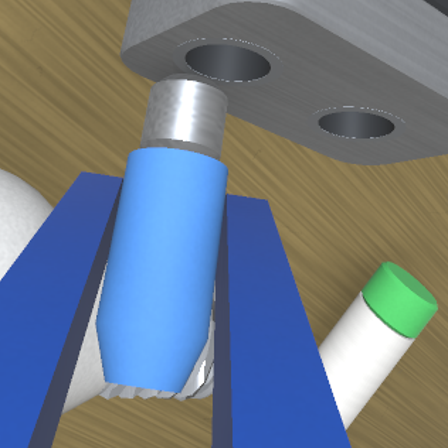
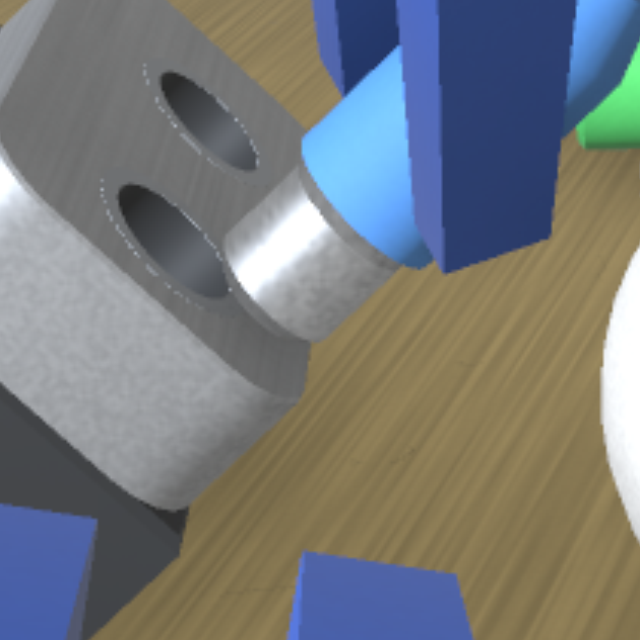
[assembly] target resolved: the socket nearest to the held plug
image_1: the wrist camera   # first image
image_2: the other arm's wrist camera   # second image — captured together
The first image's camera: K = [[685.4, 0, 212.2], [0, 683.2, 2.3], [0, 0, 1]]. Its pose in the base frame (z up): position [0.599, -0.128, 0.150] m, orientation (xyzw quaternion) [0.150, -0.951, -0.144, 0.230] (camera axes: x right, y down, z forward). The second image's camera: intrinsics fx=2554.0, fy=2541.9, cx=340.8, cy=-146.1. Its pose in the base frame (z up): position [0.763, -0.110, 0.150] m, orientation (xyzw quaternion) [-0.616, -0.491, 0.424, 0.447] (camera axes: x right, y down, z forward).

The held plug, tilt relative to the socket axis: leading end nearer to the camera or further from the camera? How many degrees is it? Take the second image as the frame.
0°
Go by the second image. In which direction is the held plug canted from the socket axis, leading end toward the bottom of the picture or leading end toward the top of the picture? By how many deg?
0°
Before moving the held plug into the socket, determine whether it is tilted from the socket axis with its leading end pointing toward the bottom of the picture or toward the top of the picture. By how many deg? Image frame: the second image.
0°
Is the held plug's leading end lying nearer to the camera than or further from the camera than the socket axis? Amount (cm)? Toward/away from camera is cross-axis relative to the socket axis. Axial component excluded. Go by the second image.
0.26 cm further
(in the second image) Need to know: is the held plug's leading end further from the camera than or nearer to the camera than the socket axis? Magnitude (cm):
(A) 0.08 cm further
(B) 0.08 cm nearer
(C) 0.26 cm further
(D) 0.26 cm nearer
C
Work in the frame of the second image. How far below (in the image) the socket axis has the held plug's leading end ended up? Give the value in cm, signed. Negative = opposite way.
0.96
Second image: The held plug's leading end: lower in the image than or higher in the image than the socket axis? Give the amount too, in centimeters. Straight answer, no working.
0.96 cm lower
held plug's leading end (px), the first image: [190, 84]
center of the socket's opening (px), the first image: [227, 63]
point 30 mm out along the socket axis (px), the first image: [202, 256]
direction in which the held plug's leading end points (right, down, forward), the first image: [0.13, -0.86, 0.49]
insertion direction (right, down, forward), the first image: [0.13, -0.86, 0.49]
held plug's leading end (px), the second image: [261, 300]
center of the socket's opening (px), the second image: [174, 241]
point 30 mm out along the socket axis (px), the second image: [399, 21]
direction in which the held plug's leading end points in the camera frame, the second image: [-0.69, 0.69, 0.21]
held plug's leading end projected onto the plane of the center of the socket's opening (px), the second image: [252, 309]
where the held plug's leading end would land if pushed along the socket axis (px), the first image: [191, 78]
